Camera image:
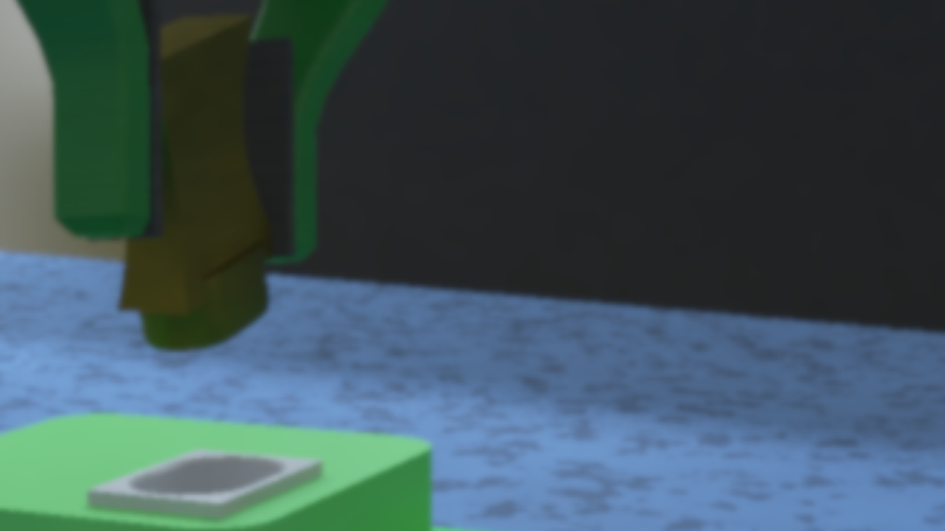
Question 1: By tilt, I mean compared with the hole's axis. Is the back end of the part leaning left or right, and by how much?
Left, 6°

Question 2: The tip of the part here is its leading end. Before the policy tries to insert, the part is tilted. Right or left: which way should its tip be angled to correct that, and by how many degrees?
Left, 6 degrees

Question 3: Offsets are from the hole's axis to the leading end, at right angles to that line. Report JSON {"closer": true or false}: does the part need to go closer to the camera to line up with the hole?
{"closer": true}

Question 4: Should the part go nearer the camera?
Yes

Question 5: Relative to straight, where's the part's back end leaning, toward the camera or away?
It's leaning toward the camera.

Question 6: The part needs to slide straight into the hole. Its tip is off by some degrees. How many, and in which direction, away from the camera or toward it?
10 degrees, away from the camera.
